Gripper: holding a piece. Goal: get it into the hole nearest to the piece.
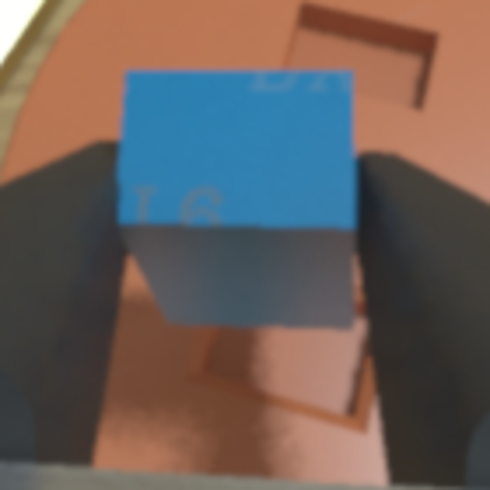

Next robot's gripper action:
Swing the piece's top 2.6 degrees right, pivoting on its tip. Twist it 13.5 degrees clockwise, as seen from its top. Shift the piece 0.0036 m right and 0.0014 m down in the image. Then push it straight in.

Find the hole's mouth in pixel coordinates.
(290, 336)

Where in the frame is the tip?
(261, 263)

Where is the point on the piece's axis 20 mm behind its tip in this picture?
(250, 212)

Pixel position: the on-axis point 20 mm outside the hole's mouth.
(291, 304)

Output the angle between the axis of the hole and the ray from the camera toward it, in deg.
11.3

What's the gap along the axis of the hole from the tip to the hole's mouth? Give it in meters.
Can't tell exactly when looking along the axis: about 0.0270 to 0.0470 m. A side view would help.

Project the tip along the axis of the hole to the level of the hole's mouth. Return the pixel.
(265, 326)

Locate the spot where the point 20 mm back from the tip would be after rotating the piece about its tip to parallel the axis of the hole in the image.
(259, 214)
